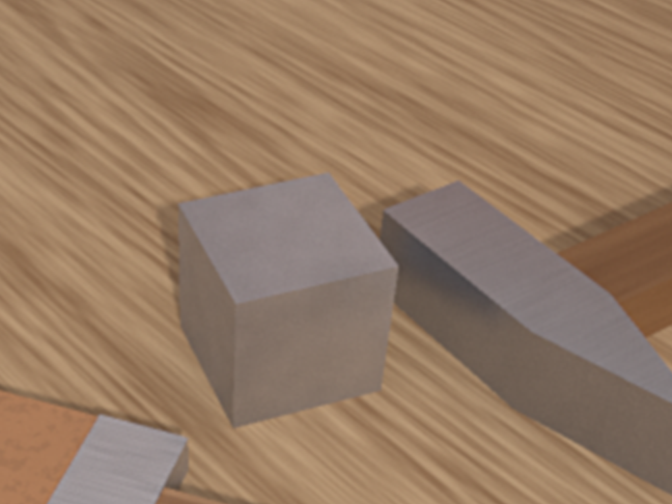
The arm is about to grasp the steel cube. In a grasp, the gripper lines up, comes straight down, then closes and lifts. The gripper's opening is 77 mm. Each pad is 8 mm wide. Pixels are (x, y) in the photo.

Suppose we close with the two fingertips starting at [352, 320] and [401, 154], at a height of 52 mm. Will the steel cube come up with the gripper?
No.
